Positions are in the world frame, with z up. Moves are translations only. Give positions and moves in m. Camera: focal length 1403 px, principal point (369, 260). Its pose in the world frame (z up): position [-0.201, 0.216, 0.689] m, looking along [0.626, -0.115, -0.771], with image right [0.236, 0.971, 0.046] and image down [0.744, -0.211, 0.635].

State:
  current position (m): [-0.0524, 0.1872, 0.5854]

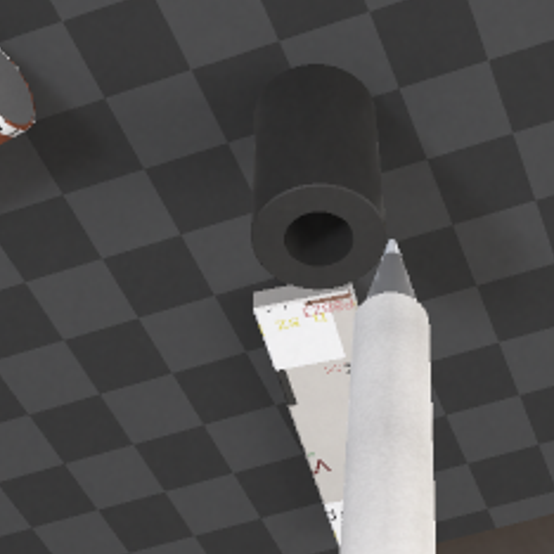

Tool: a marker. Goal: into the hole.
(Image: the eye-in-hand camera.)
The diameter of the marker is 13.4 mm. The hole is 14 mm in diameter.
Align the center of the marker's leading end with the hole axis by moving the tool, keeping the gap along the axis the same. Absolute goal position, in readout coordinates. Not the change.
[-0.0518, 0.1724, 0.5854]

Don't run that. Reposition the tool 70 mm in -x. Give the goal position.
[-0.1224, 0.1872, 0.5854]
